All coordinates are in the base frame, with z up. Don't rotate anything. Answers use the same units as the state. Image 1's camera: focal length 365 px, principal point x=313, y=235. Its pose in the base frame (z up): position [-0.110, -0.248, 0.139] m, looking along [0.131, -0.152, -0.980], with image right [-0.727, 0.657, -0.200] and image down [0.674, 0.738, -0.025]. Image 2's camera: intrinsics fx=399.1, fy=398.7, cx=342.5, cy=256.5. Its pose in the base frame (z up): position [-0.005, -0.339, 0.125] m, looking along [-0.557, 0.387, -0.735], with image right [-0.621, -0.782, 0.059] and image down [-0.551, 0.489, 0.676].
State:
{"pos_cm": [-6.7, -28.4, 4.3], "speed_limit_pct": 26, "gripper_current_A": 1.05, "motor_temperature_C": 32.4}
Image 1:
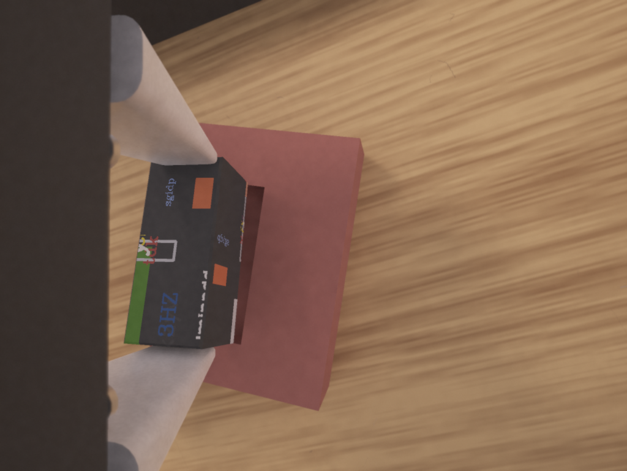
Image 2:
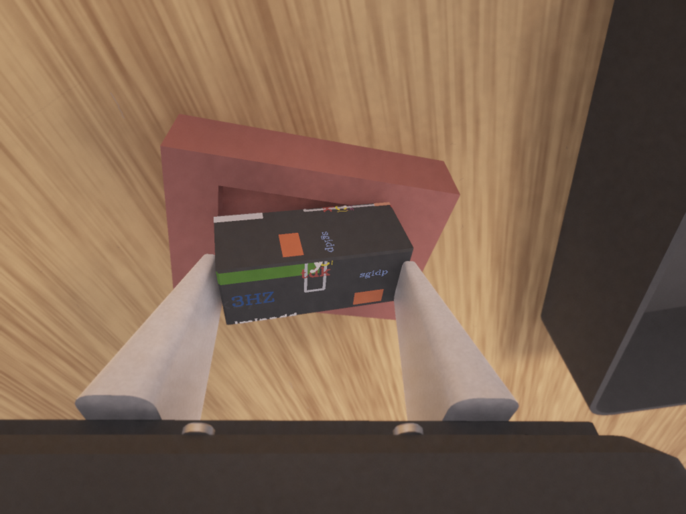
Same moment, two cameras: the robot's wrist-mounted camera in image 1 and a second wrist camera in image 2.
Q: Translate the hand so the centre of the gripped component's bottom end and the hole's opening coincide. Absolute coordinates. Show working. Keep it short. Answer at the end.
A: Now at [-6.7, -28.4, 4.3]
Move by [-0.1, 0.1, -0.5]
x: -6.7 - 0.1 = -6.8
y: -28.4 + 0.1 = -28.3
z: 4.3 - 0.5 = 3.8
Answer: [-6.8, -28.3, 3.8]
